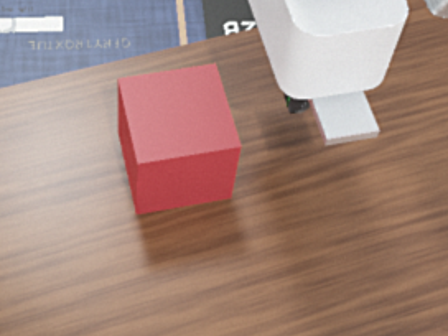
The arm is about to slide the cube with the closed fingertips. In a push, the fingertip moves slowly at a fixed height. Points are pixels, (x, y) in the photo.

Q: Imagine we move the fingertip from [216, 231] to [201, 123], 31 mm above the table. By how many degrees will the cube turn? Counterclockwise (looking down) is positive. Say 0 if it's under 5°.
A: 43
